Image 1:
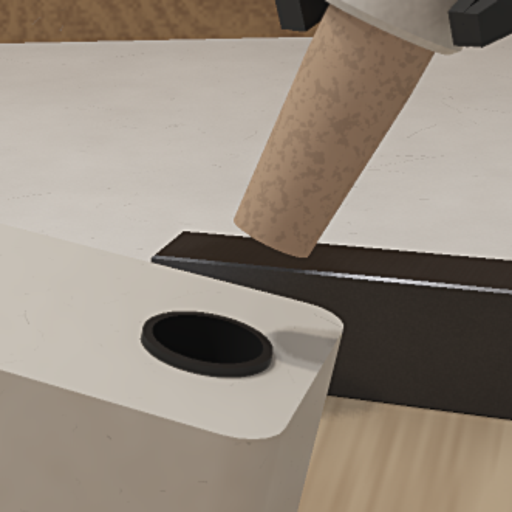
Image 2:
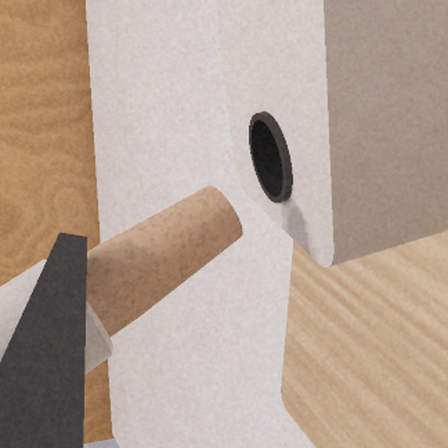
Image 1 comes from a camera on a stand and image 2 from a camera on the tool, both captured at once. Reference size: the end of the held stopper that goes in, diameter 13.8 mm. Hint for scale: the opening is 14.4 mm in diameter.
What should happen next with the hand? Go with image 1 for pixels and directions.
Tilt the held stopper's rear end 15.3° left and 7.9° closer to the camera, pivoting on its tip. Shift the held stopper 5 mm left and 8 mm closer to the camera. Then guide it straight in.
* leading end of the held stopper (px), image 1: (270, 237)
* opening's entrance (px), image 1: (207, 338)
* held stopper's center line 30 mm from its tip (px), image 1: (385, 21)
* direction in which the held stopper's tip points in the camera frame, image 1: [-0.37, 0.84, 0.39]
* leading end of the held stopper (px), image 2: (224, 211)
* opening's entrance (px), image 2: (266, 159)
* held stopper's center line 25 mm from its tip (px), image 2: (105, 289)
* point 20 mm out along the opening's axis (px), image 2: (164, 185)
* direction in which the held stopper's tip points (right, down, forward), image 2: [0.78, -0.57, 0.26]
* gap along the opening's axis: 12 mm
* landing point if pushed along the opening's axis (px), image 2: (287, 194)
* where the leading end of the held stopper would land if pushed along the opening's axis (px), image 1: (251, 323)
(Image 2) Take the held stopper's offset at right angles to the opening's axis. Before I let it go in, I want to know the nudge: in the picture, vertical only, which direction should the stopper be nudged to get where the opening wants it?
Up
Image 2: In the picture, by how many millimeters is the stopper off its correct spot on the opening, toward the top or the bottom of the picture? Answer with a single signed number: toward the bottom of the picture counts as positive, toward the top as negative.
+7 mm
